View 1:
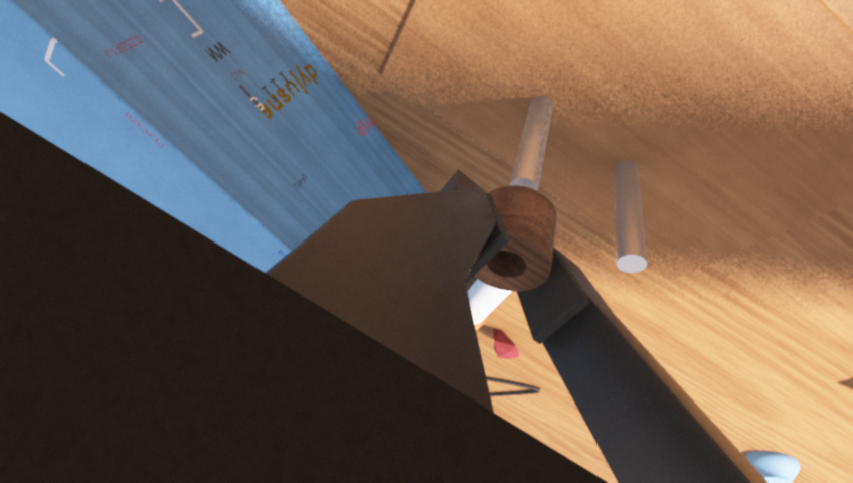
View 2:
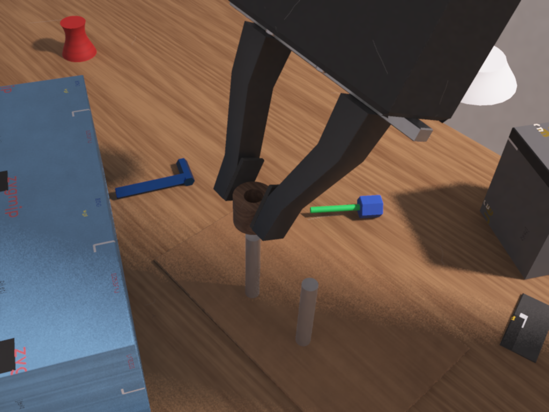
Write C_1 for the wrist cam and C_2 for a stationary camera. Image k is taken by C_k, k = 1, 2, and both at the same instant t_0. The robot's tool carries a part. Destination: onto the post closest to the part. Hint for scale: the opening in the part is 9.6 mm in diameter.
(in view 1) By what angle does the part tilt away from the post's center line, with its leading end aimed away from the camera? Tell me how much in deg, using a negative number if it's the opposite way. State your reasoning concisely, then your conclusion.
If it were straight, the part would be seen about 42° from end-on
It's seen about 42° from end-on
Its back end leans 42 - 42 = 0°
Answer: 0
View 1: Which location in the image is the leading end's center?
(516, 215)
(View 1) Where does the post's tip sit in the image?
(523, 189)
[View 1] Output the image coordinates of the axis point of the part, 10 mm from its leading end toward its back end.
(510, 241)
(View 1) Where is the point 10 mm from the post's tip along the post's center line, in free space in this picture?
(518, 212)
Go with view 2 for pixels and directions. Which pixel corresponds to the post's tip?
(253, 235)
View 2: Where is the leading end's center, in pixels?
(253, 220)
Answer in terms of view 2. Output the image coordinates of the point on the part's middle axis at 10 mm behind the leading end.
(253, 206)
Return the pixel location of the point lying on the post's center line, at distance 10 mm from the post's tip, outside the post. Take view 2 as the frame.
(253, 222)
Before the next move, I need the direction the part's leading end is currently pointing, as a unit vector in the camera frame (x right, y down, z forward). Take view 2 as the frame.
[-0.03, 0.70, 0.72]
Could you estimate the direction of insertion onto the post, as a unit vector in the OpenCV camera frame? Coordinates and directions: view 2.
[-0.04, 0.69, 0.72]
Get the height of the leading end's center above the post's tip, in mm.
11.4
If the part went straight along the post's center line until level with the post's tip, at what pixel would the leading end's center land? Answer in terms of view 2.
(252, 235)
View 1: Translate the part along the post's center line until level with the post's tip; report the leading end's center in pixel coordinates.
(522, 189)
